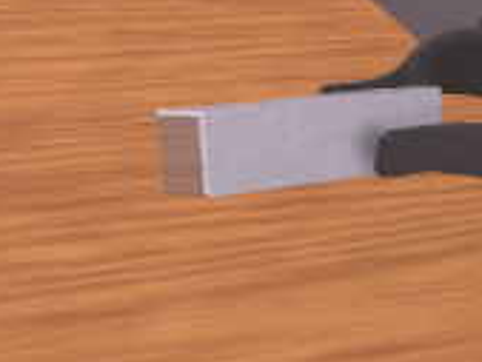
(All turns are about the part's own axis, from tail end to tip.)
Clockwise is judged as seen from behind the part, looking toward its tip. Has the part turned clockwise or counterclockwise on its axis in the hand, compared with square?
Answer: clockwise

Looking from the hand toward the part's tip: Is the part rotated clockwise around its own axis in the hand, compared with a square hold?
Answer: yes

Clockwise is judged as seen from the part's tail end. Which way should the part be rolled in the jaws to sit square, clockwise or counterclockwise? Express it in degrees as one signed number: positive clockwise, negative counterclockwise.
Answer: -23

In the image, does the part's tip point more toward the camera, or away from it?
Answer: toward
